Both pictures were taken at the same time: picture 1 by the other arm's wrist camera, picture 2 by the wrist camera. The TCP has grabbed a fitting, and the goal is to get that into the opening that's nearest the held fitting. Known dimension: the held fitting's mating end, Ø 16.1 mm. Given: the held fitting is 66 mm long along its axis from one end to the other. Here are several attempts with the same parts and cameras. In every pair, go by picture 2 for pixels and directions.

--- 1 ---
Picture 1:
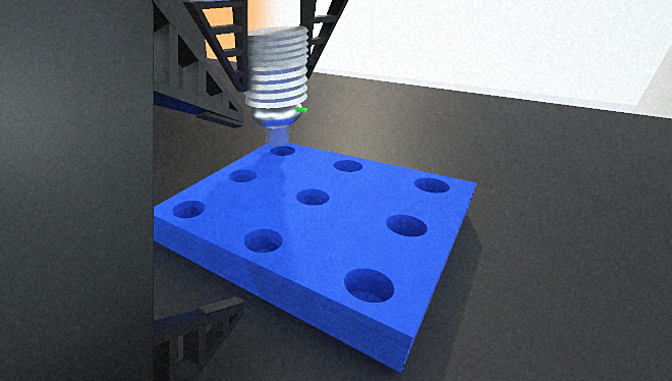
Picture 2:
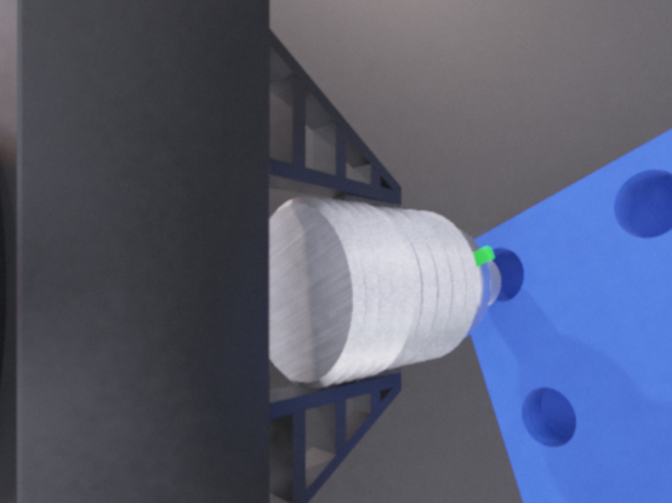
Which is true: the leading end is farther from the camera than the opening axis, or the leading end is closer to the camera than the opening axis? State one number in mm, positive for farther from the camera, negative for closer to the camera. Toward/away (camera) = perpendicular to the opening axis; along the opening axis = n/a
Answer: 2.9
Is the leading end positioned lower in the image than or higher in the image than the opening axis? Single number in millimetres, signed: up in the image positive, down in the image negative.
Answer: -2.1
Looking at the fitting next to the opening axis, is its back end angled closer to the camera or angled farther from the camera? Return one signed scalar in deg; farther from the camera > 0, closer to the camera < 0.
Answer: 0
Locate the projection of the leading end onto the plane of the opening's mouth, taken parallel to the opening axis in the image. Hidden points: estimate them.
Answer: (491, 281)
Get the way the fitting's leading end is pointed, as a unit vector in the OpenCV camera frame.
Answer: [0.69, -0.05, 0.72]

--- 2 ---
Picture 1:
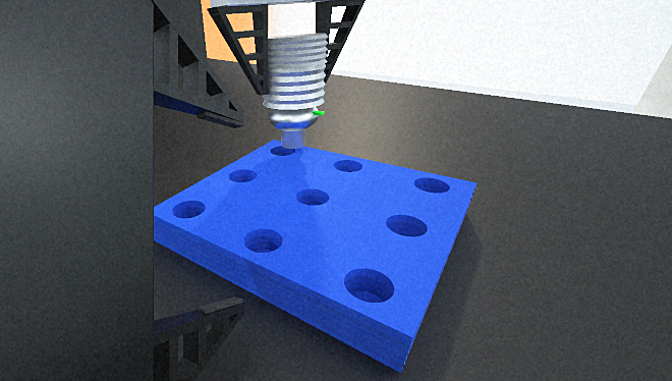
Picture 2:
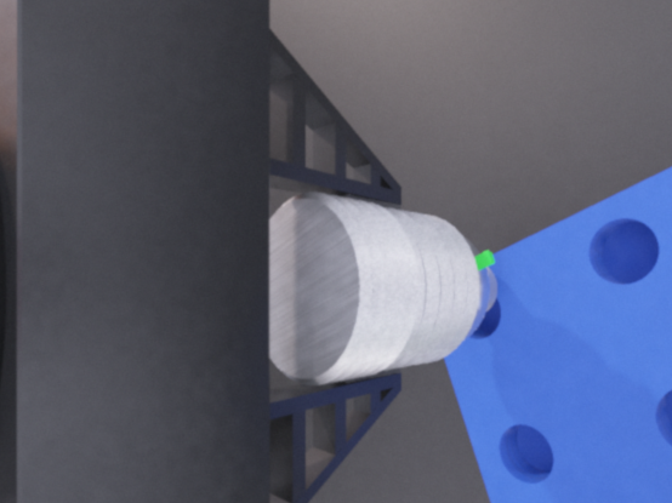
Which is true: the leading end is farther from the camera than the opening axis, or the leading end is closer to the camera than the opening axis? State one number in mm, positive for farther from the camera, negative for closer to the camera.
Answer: -1.9
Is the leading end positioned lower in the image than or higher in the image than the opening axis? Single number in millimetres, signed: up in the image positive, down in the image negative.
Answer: 7.3
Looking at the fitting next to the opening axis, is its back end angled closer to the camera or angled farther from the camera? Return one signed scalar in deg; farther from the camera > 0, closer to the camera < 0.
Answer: 3
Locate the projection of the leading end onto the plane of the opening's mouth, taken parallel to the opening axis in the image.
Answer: (480, 288)
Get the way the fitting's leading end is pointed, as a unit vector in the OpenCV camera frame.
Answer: [0.66, 0.00, 0.75]

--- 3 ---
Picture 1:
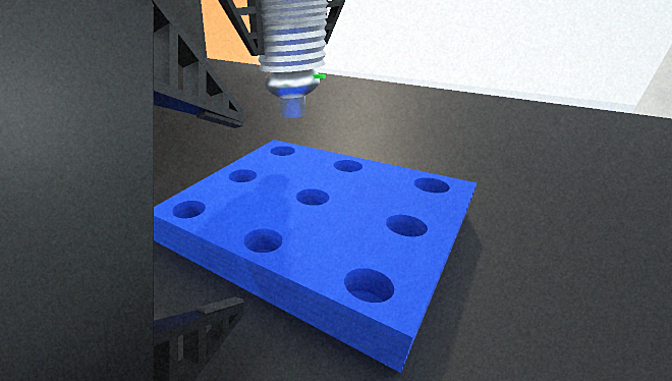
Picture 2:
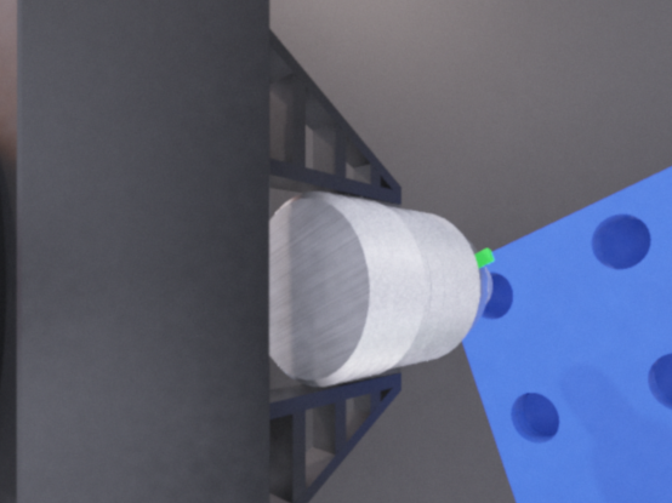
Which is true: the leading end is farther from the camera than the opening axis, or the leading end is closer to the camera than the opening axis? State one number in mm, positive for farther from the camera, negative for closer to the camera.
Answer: -5.3
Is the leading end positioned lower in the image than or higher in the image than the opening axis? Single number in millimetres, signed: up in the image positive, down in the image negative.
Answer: 3.5
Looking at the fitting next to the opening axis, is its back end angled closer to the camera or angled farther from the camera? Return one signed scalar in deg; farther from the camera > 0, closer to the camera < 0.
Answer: 2
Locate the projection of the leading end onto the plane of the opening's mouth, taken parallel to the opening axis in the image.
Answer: (504, 285)
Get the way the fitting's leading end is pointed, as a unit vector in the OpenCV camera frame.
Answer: [0.62, -0.02, 0.78]
